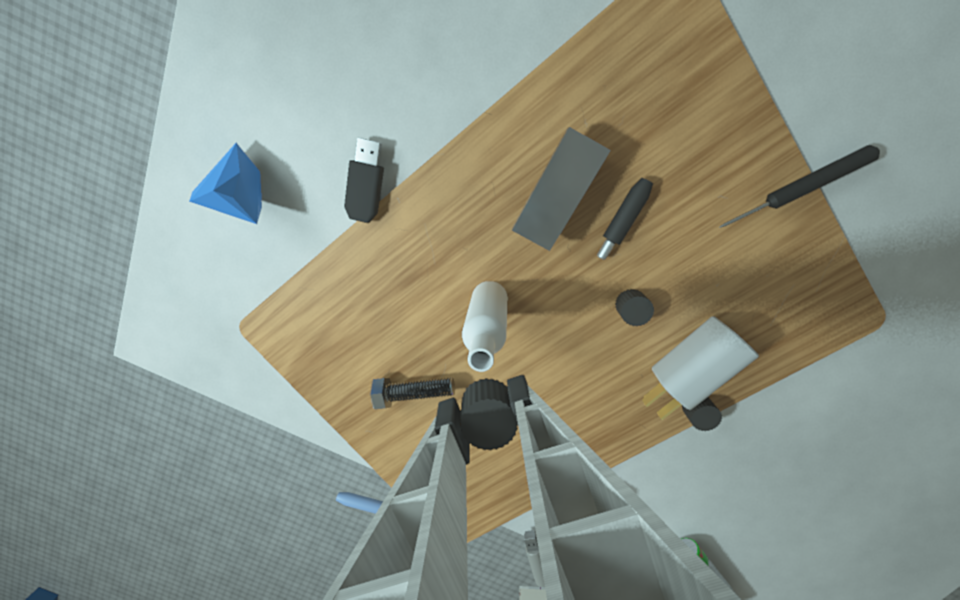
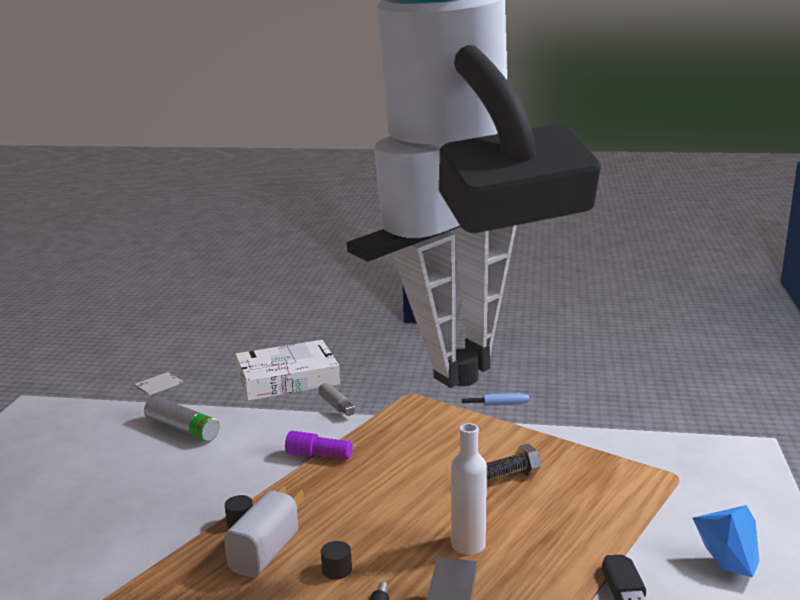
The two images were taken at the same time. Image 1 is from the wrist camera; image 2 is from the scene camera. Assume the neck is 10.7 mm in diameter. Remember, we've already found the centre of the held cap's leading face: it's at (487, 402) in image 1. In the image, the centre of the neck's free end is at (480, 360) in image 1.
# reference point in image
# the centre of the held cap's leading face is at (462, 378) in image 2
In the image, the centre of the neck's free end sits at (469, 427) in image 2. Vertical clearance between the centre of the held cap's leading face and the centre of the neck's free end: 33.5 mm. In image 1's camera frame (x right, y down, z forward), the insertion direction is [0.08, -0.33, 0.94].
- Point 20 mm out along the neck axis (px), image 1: (477, 385)
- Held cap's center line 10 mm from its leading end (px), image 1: (488, 417)
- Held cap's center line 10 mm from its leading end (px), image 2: (462, 362)
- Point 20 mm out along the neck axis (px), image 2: (469, 397)
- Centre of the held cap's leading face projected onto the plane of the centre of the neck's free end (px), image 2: (462, 430)
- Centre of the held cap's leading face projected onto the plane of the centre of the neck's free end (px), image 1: (491, 357)
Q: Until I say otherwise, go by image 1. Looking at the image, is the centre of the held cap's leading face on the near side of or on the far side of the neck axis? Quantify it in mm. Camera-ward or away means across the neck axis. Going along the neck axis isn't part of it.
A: 2 mm to the near side
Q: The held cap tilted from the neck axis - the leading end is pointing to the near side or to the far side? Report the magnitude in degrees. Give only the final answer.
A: 5 deg to the far side
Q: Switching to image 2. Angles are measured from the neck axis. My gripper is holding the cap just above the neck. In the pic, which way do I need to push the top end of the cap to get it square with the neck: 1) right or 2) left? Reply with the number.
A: 1
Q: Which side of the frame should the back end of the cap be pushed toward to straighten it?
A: Right
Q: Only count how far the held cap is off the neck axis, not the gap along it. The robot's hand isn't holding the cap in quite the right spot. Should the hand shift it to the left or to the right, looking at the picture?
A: It should shift it to the right.
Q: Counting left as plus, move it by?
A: -4 mm
